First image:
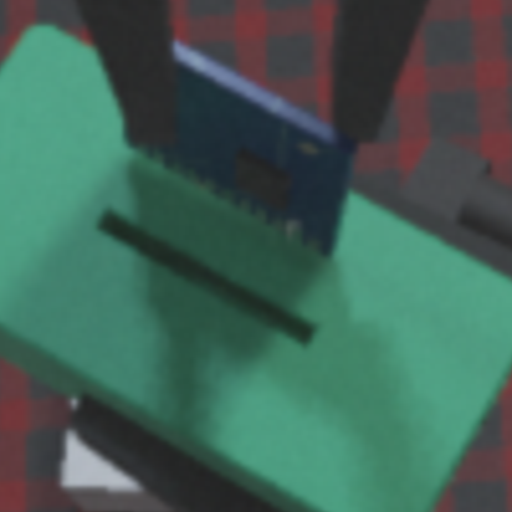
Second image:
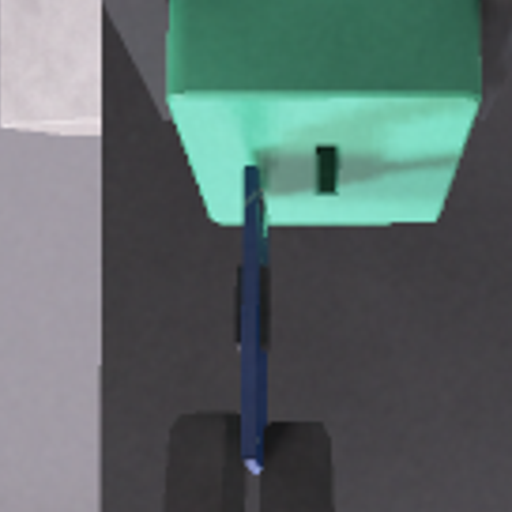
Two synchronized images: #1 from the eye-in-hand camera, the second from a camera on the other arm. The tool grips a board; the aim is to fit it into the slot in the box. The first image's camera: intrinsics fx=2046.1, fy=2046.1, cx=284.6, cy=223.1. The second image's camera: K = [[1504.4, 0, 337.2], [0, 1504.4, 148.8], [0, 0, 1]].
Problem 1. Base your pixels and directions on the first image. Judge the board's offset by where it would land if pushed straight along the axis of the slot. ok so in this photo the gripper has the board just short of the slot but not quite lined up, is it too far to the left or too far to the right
too far to the right
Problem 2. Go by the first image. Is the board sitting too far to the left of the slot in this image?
No
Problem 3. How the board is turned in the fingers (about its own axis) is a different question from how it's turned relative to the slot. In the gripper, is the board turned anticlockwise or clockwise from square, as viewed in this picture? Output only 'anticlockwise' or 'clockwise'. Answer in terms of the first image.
clockwise
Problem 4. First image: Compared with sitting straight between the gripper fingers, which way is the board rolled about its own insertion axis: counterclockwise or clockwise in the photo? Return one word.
clockwise
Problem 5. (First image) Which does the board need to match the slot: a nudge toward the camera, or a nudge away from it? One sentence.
It needs a nudge toward the camera.
